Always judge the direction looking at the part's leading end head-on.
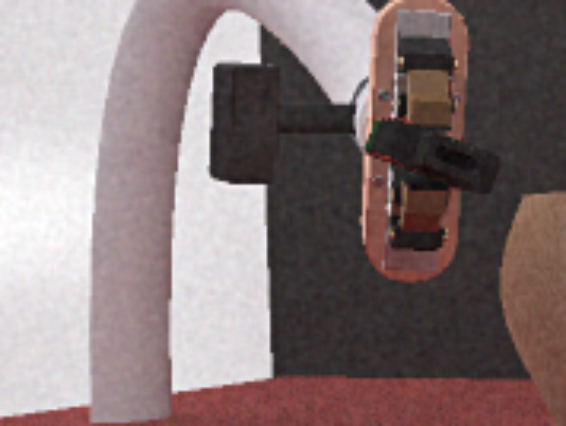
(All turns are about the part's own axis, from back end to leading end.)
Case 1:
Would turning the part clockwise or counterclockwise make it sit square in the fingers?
Counterclockwise
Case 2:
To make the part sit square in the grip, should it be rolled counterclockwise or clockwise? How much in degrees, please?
Counterclockwise, 19.0°
